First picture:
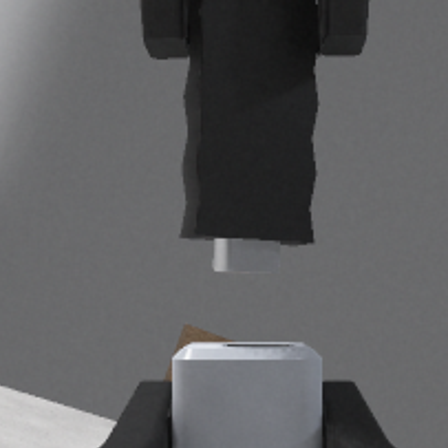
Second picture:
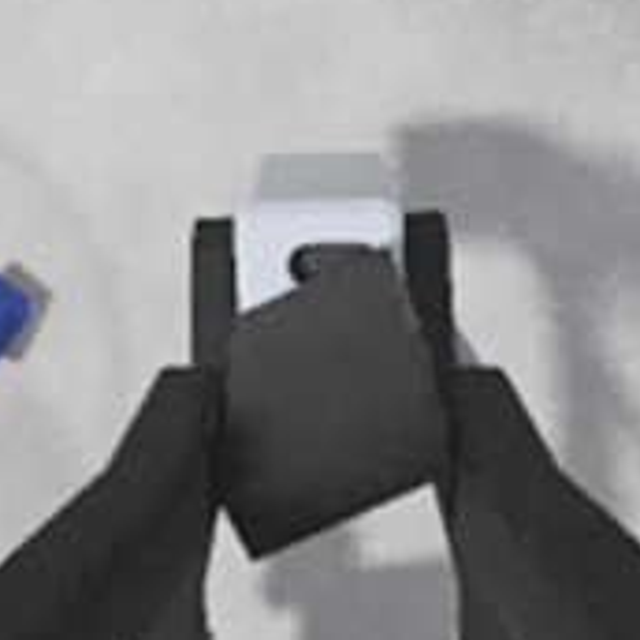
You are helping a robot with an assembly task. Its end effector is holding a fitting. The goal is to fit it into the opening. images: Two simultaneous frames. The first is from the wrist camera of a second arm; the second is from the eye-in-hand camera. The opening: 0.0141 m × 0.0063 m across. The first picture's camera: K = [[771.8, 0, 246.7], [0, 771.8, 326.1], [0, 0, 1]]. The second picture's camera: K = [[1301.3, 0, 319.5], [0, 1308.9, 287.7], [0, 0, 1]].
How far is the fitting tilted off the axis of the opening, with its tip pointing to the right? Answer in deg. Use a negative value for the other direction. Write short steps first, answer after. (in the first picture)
Tip at (246, 272)
50 mm back along its center line: (254, 19)
If it were straight, that would be at (246, 19)
The difference has a component of 7.3 px to the right
At about 5.06 px/mm, that's 7.3 / 5.06 = 1.4 mm
Its tail end leans asin(1.4 / 50) = 2° that way, so its tip points to the left
Answer: -2
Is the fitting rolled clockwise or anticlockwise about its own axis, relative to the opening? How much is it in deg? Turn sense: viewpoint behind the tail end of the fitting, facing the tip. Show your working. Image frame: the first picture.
Across its tip, its midline runs from (216, 271) to (276, 274)
Matched to the opening, that would run from (214, 271) to (279, 273)
So it's rolled about 24° anticlockwise
Answer: anticlockwise, 24°
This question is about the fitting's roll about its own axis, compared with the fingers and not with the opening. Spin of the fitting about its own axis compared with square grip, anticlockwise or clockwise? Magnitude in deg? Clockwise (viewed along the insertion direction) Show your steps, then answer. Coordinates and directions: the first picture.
Across its tip, its midline runs from (216, 271) to (276, 274)
Square in the fingers, that would run from (214, 271) to (279, 273)
So it's rolled about 25° anticlockwise
Answer: anticlockwise, 25°
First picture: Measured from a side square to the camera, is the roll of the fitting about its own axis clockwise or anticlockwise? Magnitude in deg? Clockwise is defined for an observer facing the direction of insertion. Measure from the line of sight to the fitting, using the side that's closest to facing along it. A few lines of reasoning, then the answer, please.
Across its tip, its midline runs from (216, 271) to (276, 274)
Square to the camera, that would run from (214, 271) to (279, 273)
So it's rolled about 24° anticlockwise
Answer: anticlockwise, 24°
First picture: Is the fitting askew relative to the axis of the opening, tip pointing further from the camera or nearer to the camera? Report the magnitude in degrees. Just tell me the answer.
0°
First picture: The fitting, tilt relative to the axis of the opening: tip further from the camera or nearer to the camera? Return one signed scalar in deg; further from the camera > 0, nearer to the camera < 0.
0
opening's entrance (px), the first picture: (258, 345)
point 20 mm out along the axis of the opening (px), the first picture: (258, 245)
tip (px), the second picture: (319, 294)
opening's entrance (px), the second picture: (333, 265)
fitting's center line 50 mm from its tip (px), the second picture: (330, 417)
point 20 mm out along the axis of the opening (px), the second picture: (335, 300)
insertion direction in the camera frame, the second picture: [0.00, -0.28, 0.96]
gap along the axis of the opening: 14.5 mm
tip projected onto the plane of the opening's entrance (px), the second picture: (319, 269)
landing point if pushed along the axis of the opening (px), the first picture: (246, 345)
